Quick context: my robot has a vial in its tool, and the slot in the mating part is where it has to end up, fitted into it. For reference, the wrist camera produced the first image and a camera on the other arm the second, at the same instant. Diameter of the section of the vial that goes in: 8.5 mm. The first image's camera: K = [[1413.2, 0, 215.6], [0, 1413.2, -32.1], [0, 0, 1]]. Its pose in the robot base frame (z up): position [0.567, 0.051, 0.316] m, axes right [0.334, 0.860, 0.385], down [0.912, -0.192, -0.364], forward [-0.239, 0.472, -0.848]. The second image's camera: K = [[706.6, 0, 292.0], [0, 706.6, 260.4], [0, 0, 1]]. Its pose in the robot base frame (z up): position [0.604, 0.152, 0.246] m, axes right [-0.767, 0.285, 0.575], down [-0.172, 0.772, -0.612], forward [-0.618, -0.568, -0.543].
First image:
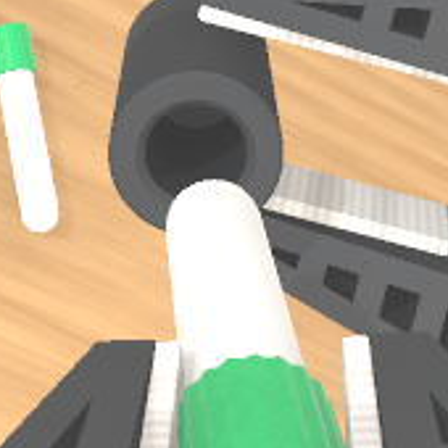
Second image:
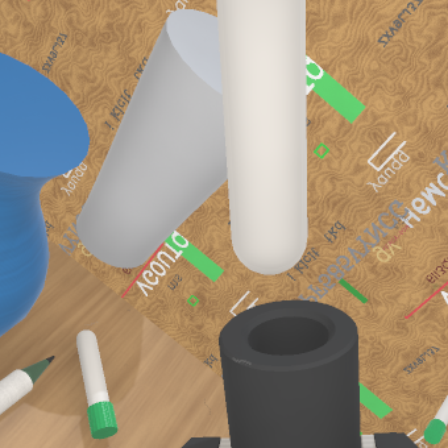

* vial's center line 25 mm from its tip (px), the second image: [262, 43]
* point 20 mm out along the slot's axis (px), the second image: [276, 170]
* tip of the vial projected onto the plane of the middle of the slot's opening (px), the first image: [209, 173]

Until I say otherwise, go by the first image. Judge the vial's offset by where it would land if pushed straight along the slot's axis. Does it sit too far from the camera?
Yes.

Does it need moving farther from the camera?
No.

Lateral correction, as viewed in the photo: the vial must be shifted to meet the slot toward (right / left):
Left

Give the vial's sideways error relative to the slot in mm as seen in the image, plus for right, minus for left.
+1.3 mm
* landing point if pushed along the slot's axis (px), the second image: [276, 337]
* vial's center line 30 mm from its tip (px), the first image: [242, 373]
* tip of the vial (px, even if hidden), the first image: [210, 210]
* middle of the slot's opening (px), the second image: [287, 330]
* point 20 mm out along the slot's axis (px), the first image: [195, 245]

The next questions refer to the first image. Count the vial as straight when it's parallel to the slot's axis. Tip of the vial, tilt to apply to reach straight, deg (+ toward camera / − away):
2°

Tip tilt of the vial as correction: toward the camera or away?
As correction, the tip should be tilted 2° toward the camera.
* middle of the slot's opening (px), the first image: [195, 156]
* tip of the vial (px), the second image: [270, 269]
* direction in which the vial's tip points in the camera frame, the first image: [-0.08, -0.21, 0.98]

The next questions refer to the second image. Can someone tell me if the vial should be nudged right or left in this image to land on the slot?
It should be nudged right.

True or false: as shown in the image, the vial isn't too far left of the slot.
False

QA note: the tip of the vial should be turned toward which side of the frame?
Right

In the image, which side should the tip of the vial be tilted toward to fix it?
Right
